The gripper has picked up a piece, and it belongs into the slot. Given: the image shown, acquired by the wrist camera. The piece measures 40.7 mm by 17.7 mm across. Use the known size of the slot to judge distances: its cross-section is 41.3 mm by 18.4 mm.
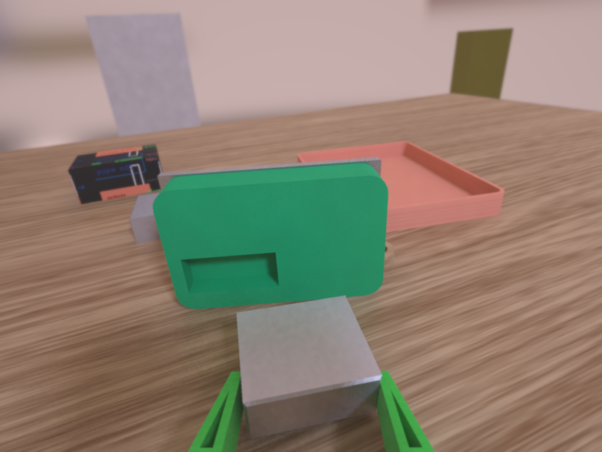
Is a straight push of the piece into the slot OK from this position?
Not yet. Swing the piece's tail end 9° left and 3° toward the camera, pivoting on its leading end. Move the piece 26.4 mm left. Then push it straight in.
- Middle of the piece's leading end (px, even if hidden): x=292, y=319
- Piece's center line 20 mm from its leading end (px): x=303, y=363
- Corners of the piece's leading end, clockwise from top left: x=239, y=312, x=342, y=295, x=340, y=325, x=243, y=342
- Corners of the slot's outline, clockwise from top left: x=180, y=259, x=275, y=252, x=279, y=286, x=188, y=293
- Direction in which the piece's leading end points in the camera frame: [-0.20, -0.49, 0.85]
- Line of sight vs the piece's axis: 47°
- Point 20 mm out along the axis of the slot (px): x=225, y=302
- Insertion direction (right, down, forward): [-0.05, -0.45, 0.89]
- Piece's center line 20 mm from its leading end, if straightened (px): x=294, y=361
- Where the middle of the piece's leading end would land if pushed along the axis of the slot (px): x=290, y=276
